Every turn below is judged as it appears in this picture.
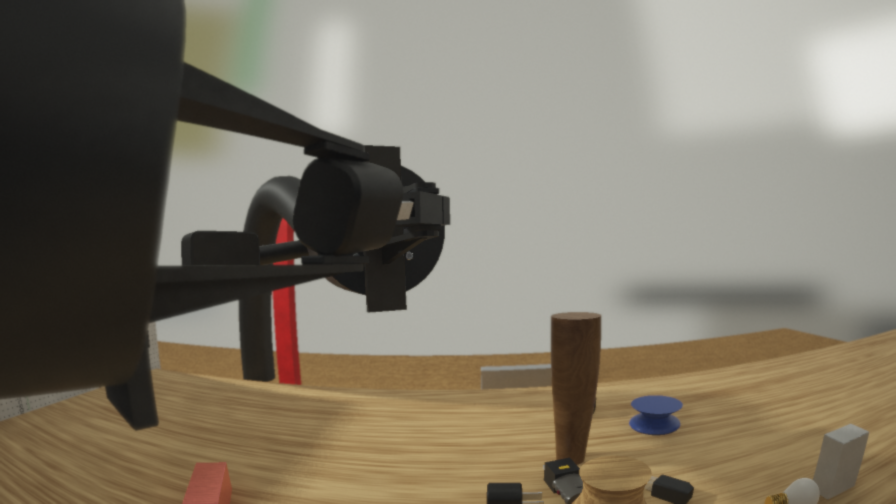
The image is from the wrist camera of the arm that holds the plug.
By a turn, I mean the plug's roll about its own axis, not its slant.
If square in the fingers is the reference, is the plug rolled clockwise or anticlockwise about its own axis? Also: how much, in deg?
23° clockwise
